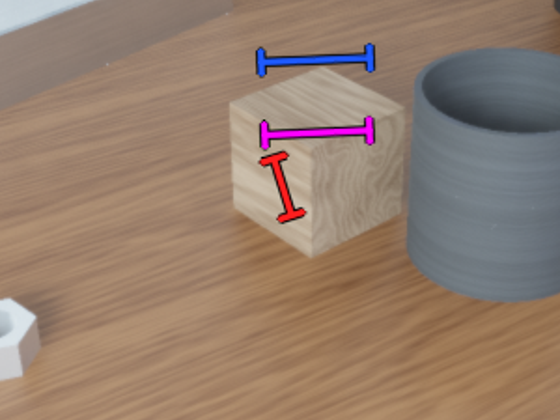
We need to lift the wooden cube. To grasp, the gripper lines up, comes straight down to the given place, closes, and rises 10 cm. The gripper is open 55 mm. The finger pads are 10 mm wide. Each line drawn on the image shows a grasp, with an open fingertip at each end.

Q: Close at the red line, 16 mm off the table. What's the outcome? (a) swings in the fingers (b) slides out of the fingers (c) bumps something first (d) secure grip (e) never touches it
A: c
